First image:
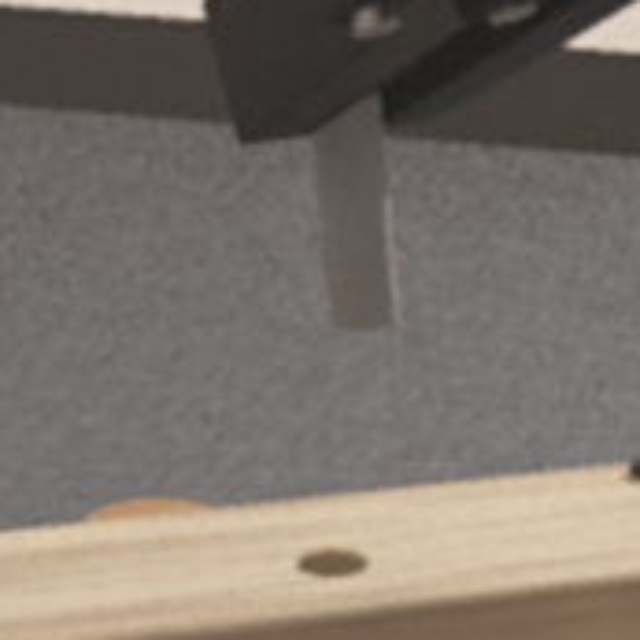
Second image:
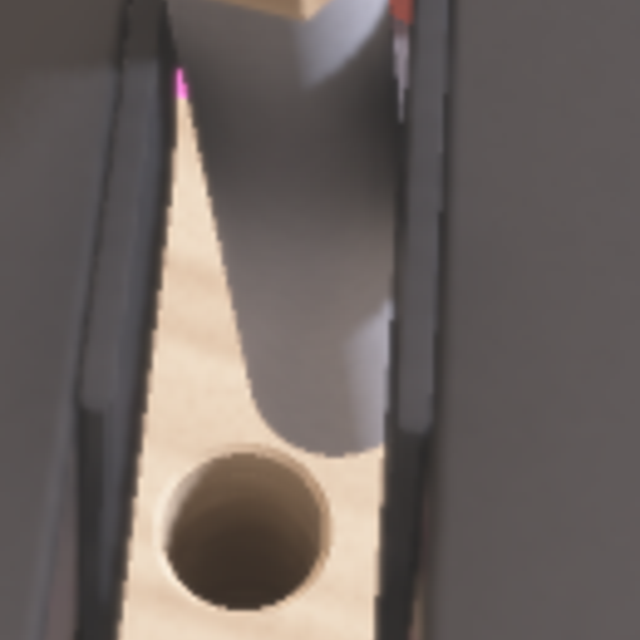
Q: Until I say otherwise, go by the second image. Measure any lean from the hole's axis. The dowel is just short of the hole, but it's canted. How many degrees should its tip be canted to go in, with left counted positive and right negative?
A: +4°

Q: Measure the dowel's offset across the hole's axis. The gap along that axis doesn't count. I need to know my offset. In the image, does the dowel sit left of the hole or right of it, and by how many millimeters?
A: Right of it, 4.3 mm

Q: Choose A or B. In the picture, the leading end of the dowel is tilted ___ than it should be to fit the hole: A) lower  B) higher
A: A
